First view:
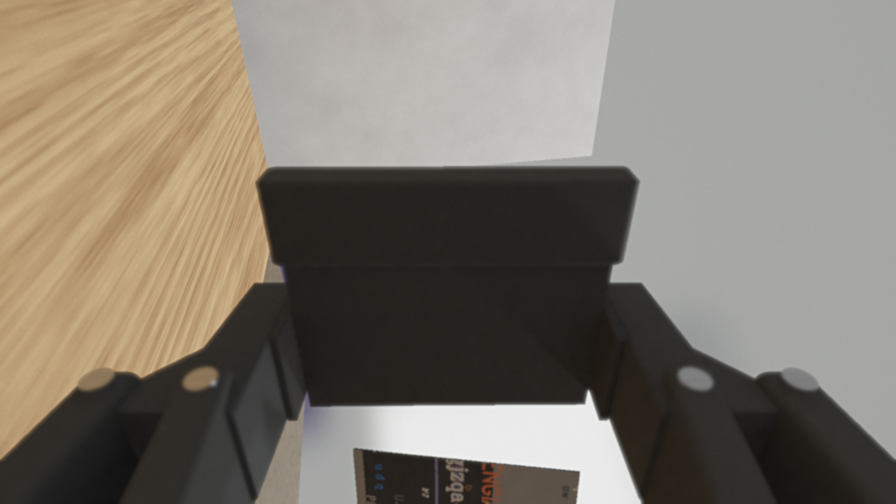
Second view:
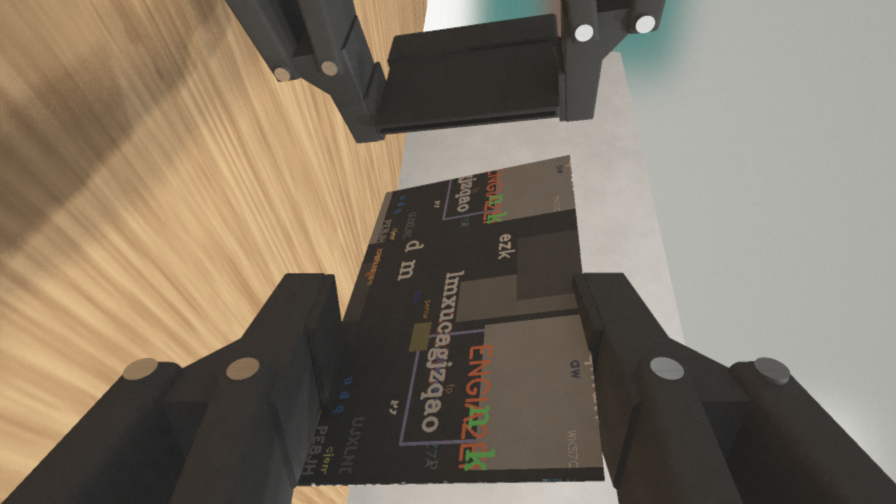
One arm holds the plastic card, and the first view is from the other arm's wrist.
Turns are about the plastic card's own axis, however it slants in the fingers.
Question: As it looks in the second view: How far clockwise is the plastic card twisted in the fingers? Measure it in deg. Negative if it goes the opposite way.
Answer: -18
